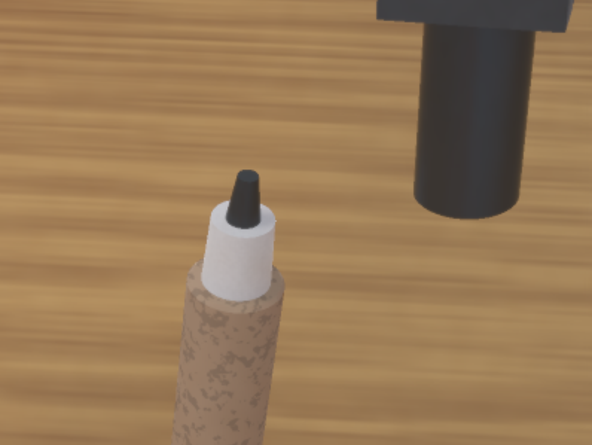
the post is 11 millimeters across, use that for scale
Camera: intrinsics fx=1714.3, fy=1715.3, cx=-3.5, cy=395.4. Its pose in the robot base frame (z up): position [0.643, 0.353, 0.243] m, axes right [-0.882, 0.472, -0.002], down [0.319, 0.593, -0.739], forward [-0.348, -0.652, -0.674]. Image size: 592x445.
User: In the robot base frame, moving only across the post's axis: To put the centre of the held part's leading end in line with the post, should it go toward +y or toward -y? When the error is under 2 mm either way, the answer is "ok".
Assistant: -y
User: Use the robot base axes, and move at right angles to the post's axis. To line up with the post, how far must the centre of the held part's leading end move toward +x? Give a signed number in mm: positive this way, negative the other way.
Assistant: 17.7
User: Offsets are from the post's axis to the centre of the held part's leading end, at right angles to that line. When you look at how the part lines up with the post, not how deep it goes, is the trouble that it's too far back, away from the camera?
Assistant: No
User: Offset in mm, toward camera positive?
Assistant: 8.2 mm
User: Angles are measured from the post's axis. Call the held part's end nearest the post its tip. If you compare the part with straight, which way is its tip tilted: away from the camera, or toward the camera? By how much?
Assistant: Toward the camera, 6 degrees
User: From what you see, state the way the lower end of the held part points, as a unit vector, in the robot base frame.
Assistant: [-0.02, 0.15, -0.99]
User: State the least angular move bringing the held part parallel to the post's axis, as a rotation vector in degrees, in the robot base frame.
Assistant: [-8, -1, 0]
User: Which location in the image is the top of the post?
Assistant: (248, 175)
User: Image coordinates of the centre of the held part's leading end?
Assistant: (465, 194)
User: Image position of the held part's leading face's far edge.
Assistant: (467, 170)
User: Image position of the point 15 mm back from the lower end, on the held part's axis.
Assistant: (473, 98)
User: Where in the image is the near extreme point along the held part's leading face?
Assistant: (463, 220)
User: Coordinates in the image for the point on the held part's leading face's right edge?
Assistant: (519, 197)
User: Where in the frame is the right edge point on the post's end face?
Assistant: (259, 177)
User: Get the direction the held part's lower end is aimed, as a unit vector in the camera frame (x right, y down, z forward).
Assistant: [0.09, 0.81, 0.58]
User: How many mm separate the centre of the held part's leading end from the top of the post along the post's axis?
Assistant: 7.6 mm
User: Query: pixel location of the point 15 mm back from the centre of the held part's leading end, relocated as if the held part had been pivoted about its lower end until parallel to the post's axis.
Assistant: (485, 104)
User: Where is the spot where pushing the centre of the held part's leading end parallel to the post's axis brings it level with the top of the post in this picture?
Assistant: (456, 237)
